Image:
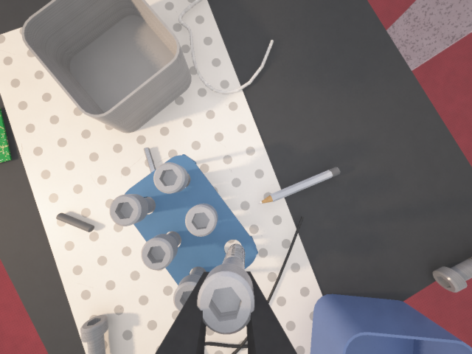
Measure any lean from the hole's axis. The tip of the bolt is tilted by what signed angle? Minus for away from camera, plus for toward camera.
-7°
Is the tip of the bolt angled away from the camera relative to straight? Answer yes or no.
yes
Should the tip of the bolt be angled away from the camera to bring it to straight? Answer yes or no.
no
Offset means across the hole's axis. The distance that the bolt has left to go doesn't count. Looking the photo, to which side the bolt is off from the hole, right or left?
Right
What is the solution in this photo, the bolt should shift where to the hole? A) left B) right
A
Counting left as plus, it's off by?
-3.0 mm
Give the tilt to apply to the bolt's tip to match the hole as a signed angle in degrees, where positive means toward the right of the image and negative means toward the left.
-4°
